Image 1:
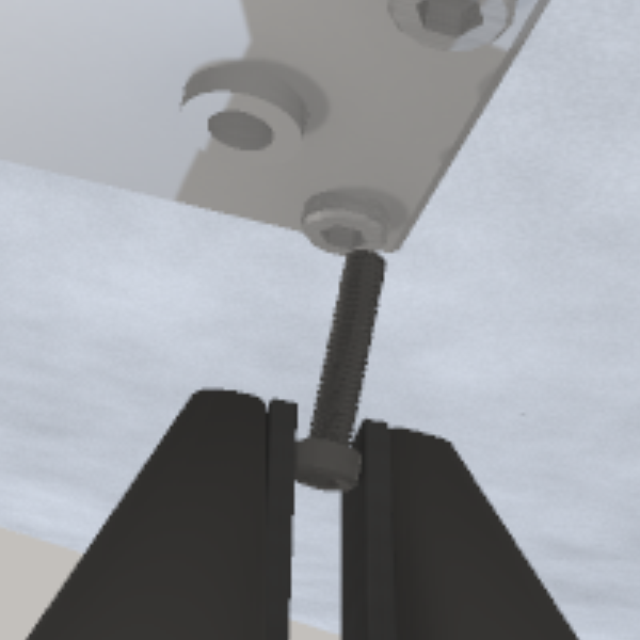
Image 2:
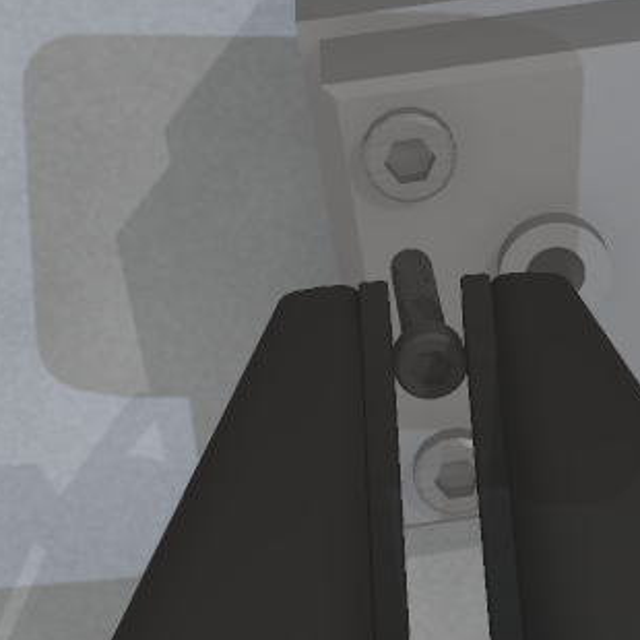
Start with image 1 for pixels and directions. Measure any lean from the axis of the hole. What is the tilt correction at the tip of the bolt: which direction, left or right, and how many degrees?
Left, 2°
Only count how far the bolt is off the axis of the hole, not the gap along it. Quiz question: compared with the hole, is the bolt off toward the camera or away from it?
Away from it
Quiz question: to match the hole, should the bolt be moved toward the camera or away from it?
Toward it
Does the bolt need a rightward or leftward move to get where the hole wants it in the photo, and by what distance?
Leftward, 10 mm
